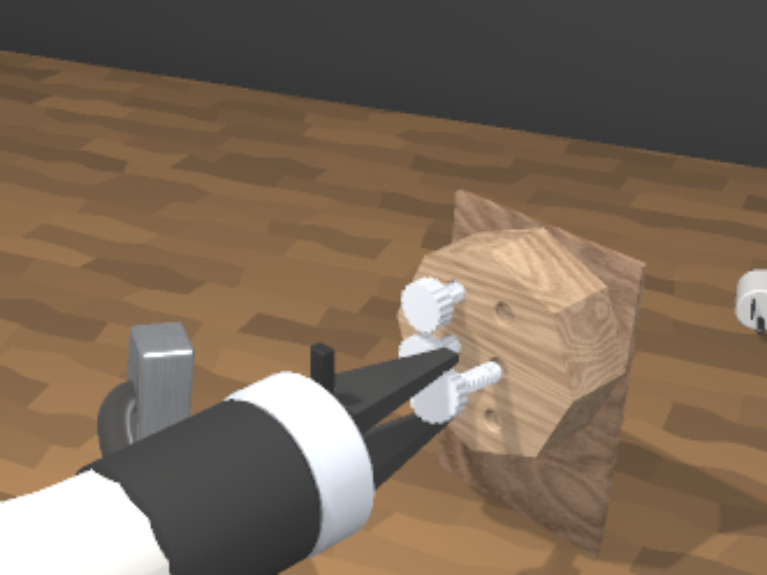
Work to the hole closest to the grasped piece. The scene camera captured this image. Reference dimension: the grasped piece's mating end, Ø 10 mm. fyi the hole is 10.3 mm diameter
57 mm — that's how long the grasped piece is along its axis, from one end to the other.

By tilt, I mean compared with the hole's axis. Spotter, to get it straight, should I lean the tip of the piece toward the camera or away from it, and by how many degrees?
Toward the camera, 20°

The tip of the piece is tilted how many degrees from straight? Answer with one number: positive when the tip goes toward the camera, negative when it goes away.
-20°
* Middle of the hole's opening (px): (498, 368)
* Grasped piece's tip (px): (492, 372)
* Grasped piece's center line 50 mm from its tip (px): (440, 393)
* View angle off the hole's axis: 47°
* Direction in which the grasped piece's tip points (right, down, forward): [0.60, -0.19, 0.78]
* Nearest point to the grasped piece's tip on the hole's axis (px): (492, 372)
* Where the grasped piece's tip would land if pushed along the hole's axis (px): (498, 369)
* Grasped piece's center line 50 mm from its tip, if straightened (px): (416, 412)
